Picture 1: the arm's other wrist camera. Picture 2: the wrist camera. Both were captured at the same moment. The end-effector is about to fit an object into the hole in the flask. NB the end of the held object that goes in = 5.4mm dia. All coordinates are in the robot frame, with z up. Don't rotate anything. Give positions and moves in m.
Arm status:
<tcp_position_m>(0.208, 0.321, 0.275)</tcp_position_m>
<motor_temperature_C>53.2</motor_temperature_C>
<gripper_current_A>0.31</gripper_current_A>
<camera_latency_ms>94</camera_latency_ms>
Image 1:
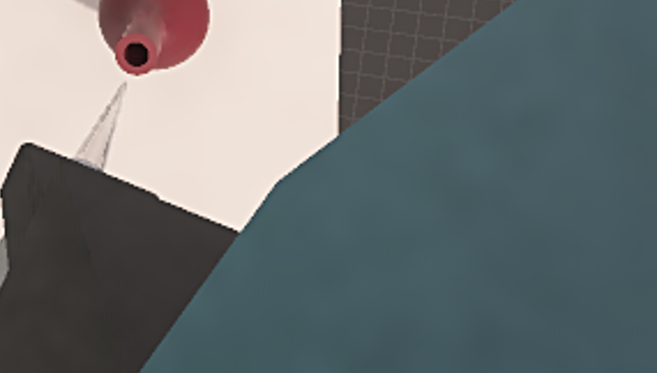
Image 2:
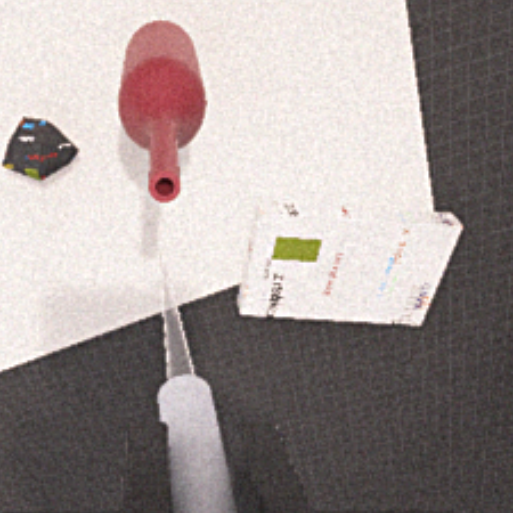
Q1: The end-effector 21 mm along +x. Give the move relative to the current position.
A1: (0.021, 0.000, 0.000)
